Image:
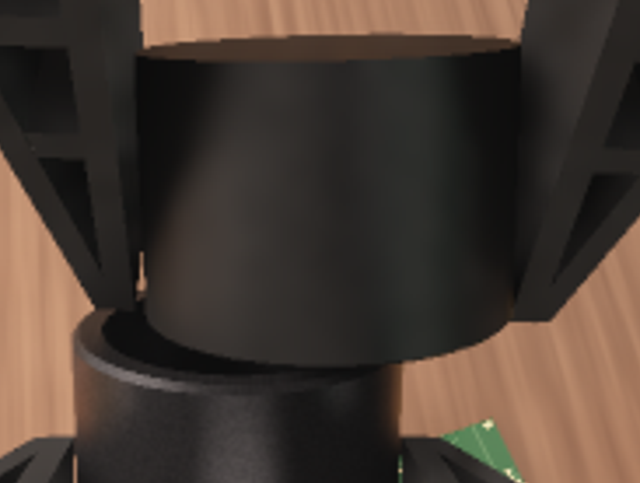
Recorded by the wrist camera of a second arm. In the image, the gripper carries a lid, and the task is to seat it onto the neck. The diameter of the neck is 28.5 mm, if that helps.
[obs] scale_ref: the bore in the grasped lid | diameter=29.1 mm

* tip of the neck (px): (237, 325)
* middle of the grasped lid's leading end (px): (326, 307)
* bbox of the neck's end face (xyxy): [78, 279, 397, 384]
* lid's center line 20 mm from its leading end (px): (324, 79)
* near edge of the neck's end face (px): (230, 385)
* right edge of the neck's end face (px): (396, 327)
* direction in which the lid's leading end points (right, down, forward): [0.03, 0.97, 0.24]
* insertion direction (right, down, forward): [0.00, 0.96, 0.27]

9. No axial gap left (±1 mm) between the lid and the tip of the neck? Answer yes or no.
yes
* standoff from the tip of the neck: 0.0007 m
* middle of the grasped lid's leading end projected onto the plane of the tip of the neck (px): (326, 315)
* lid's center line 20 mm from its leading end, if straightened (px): (331, 79)

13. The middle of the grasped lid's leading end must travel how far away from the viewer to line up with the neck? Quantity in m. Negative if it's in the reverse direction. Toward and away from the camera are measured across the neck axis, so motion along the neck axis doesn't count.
-0.0030

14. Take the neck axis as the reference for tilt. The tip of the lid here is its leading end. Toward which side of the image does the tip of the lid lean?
Right
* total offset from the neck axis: 0.0083 m
